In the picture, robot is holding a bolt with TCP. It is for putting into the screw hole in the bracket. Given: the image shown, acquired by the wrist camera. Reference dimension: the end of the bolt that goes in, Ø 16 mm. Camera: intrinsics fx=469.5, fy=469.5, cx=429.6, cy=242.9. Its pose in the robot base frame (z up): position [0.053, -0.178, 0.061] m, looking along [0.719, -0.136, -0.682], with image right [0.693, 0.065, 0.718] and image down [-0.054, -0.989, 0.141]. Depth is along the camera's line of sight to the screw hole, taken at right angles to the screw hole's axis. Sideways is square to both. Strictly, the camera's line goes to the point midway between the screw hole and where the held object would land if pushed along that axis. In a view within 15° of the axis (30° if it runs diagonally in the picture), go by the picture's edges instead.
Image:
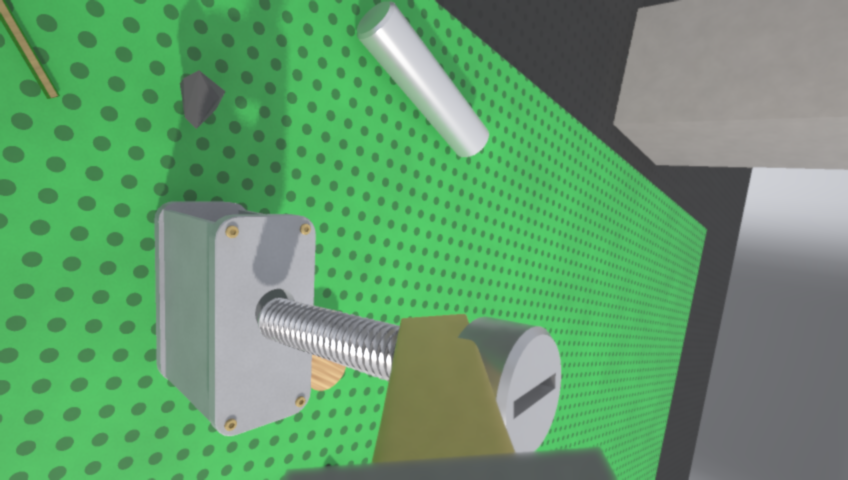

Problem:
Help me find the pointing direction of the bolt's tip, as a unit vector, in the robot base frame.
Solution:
[-0.08, -0.07, -0.99]
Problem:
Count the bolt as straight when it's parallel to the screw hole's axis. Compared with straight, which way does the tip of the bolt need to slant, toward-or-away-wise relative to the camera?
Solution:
Away from the camera
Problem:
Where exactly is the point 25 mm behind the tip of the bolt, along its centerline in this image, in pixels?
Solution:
(319, 331)
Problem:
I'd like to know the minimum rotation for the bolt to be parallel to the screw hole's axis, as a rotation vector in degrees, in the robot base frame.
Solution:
[4, -5, 0]
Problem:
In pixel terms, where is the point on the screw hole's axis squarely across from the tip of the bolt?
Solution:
(292, 317)
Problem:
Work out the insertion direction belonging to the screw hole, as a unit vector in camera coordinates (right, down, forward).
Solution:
[-0.72, -0.14, 0.68]
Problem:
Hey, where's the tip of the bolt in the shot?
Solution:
(276, 318)
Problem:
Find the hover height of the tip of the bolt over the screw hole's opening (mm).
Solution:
12.2
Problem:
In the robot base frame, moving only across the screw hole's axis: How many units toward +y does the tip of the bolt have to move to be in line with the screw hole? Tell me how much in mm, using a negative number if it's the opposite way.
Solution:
-0.7
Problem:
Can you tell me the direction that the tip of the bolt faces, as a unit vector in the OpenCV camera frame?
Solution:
[-0.78, -0.06, 0.63]
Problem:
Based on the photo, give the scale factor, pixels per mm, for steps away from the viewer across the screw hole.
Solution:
2.2
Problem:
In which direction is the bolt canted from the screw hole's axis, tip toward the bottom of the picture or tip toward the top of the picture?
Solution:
Down
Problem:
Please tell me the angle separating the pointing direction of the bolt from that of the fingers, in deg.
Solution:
50
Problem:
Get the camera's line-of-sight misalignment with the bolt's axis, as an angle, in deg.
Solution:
35
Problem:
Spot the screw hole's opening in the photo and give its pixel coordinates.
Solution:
(276, 309)
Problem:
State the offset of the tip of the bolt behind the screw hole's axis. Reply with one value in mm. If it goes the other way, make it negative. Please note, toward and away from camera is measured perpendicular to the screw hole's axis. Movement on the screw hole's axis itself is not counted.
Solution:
-5.8
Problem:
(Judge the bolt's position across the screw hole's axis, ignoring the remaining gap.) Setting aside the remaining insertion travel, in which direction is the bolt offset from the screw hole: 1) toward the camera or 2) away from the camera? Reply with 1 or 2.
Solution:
1
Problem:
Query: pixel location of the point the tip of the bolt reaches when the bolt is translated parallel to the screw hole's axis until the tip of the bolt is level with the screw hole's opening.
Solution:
(260, 310)
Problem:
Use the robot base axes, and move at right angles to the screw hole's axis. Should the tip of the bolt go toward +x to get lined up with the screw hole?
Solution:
Yes
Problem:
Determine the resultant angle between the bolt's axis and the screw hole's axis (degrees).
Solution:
6
